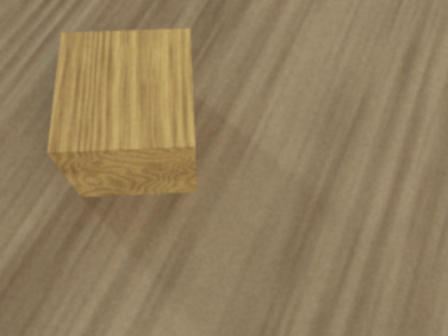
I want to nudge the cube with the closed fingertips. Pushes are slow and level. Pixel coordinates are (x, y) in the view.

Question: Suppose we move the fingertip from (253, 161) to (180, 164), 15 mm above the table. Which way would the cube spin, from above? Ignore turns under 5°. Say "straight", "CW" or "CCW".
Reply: CW
